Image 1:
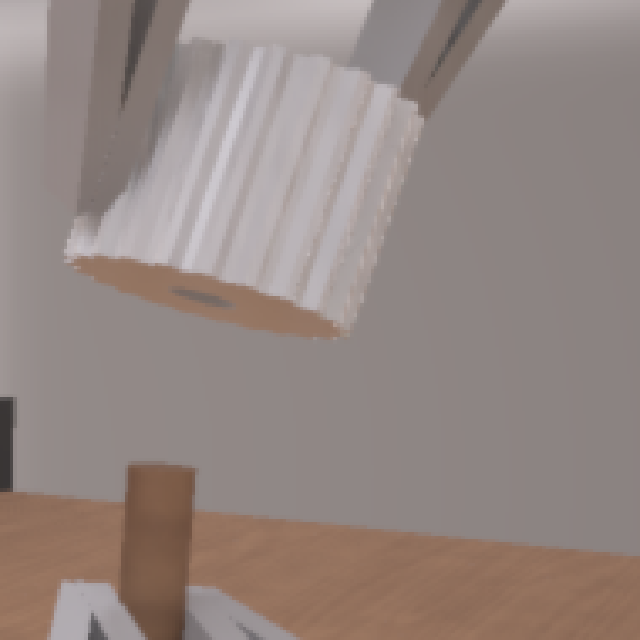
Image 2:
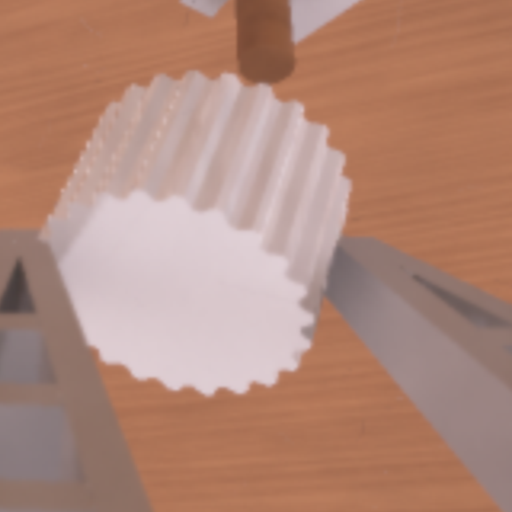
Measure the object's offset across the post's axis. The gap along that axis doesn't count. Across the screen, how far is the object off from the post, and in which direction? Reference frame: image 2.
5.1 mm to the left
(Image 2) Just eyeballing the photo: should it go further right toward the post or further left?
It should go further right.
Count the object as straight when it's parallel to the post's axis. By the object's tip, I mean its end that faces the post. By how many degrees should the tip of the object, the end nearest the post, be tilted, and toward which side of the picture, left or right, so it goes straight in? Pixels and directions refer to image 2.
14° to the left
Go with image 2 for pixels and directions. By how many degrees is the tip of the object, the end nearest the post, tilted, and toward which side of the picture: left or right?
14° to the right
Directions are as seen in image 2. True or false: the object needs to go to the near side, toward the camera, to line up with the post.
True
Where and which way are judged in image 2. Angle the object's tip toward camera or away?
toward
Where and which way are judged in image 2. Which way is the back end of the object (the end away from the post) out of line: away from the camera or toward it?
Toward it
